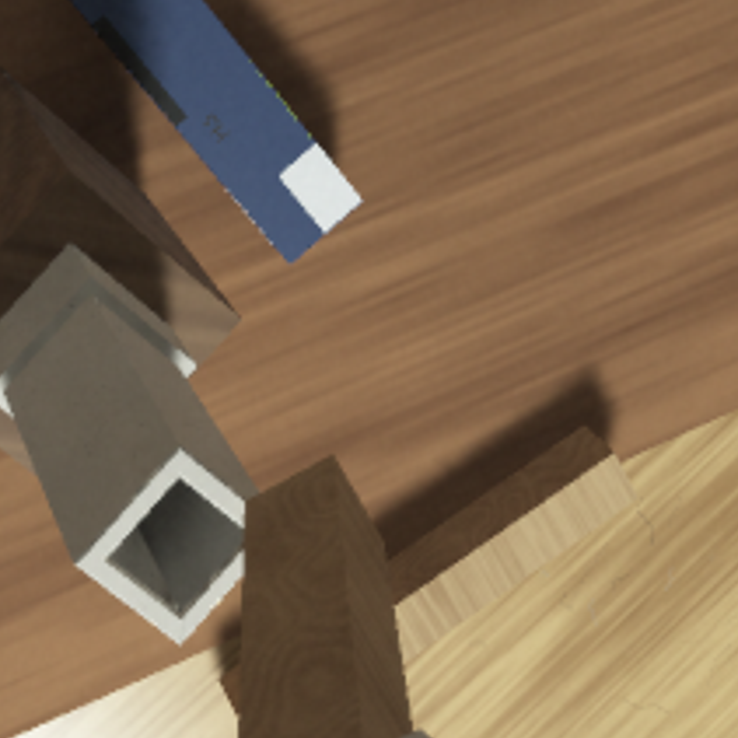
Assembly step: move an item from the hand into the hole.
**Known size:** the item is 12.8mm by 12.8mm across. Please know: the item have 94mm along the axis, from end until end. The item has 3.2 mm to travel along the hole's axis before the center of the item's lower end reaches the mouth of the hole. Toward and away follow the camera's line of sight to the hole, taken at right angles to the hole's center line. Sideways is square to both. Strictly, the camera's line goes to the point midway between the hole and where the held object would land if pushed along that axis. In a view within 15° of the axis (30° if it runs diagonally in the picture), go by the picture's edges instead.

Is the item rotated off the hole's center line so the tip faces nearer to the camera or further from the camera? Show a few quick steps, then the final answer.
Tip at x=314, y=521
30 mm back along its center line: x=322, y=640
If it were straight, that would be at x=409, y=662
The difference has a component of 57.5 px nearer to the camera
At about 7.74 px/mm, that's 57.5 / 7.74 = 7.4 mm
Its back end leans asin(7.4 / 30) = 14° that way, so its tip points further from the camera
Answer: Further
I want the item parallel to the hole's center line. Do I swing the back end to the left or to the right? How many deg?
13 degrees right
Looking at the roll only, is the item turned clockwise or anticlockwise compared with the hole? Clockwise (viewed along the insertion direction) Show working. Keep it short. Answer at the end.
Across its tip, its midline runs from x=269, y=545 to x=358, y=497
Matched to the hole, that would run from x=278, y=556 to x=349, y=486
So it's rolled about 16° clockwise
Answer: Clockwise
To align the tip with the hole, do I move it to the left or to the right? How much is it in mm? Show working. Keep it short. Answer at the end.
Tip at x=314, y=521, hole at x=180, y=547
Gap along the axis ≈ 3.2 mm
Pushed straight in, it lands at x=305, y=508
Its miss has a component of 126.6 px to the right
Scale that way ≈ 8.06 px/mm
Offset = 126.6 / 8.06 = 15.7 mm
Answer: 15.7 mm left
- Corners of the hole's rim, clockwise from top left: x=180, y=478, x=250, y=535, x=181, y=614, x=108, y=558
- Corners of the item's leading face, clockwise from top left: x=244, y=501, x=333, y=453, x=384, y=541, x=294, y=589
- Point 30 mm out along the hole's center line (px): x=257, y=692
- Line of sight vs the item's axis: 24 degrees
